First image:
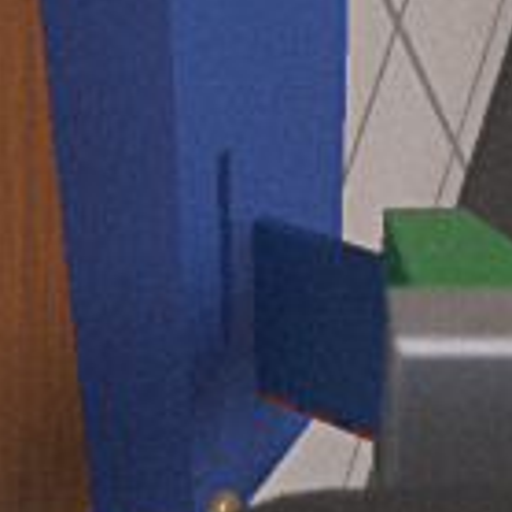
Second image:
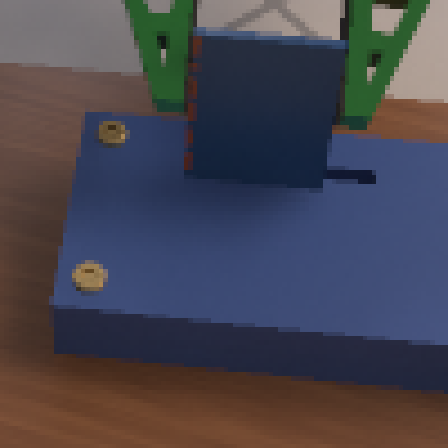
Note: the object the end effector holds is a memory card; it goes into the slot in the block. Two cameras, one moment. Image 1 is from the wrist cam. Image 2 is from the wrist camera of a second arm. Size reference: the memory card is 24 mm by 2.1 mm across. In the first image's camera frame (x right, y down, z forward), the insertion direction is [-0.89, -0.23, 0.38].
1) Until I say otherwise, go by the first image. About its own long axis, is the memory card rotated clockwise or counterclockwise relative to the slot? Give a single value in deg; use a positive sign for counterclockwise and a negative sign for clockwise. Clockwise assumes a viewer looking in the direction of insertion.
0
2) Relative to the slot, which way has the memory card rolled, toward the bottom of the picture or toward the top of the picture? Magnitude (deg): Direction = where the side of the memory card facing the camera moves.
0°
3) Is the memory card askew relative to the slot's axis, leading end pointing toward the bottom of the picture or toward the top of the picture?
Up
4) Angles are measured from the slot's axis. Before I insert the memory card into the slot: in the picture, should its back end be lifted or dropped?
Lifted
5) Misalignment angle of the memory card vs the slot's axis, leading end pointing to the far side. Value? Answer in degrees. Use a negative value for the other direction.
+6
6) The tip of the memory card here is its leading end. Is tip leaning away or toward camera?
away
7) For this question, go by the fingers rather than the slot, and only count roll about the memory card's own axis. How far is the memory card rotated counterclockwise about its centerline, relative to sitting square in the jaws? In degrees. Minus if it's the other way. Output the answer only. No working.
0
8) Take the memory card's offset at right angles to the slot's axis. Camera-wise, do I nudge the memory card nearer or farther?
nearer
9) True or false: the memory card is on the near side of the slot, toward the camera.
False
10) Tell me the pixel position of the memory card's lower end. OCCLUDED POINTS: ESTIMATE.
(258, 307)
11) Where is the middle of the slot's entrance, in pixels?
(225, 251)
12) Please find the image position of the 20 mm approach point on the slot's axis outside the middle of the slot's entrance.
(391, 295)
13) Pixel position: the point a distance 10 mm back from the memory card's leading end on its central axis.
(330, 334)
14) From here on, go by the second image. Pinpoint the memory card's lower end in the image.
(252, 180)
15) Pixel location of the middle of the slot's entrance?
(306, 171)
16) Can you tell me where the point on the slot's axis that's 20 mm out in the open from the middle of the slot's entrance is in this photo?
(319, 97)
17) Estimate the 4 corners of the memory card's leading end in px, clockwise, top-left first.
(184, 169), (321, 182), (321, 191), (183, 177)
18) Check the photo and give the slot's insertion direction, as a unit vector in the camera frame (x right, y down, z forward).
[-0.01, 0.63, 0.77]
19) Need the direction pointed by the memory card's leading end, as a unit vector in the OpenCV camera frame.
[-0.03, 0.73, 0.69]
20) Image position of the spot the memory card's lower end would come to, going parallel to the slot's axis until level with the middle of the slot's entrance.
(251, 186)
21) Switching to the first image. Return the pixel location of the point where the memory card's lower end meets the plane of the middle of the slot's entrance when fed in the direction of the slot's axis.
(245, 303)
